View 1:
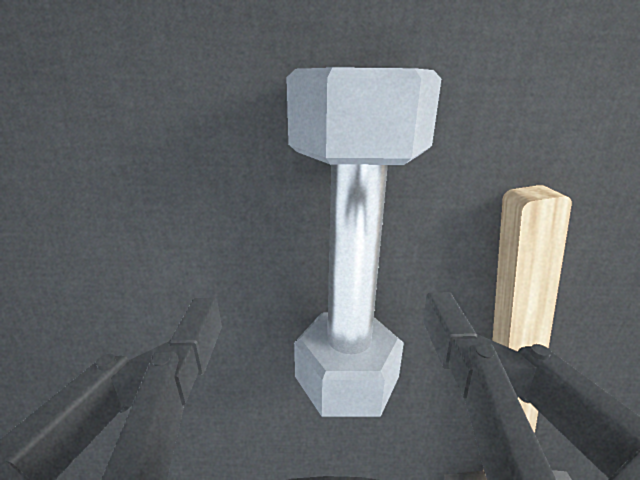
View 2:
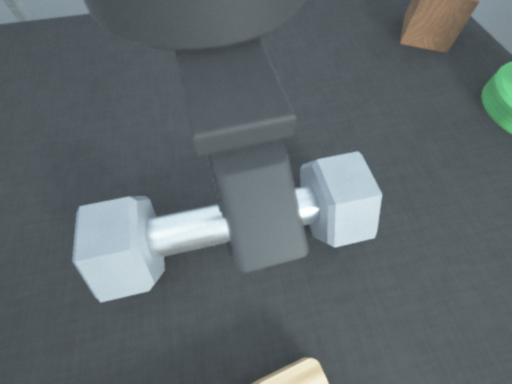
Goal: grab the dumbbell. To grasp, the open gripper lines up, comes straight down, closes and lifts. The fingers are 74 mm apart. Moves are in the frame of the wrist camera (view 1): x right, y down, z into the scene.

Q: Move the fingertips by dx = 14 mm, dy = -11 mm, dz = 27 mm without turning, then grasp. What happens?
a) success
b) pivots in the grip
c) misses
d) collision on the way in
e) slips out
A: c

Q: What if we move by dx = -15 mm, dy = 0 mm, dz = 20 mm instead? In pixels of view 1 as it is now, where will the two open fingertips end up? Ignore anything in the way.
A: (196, 302) and (373, 298)

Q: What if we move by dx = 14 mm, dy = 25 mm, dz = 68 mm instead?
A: (279, 331) and (411, 328)

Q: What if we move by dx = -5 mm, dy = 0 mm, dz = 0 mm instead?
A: (206, 312) and (410, 308)

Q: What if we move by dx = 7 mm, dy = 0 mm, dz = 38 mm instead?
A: (258, 295) and (415, 292)
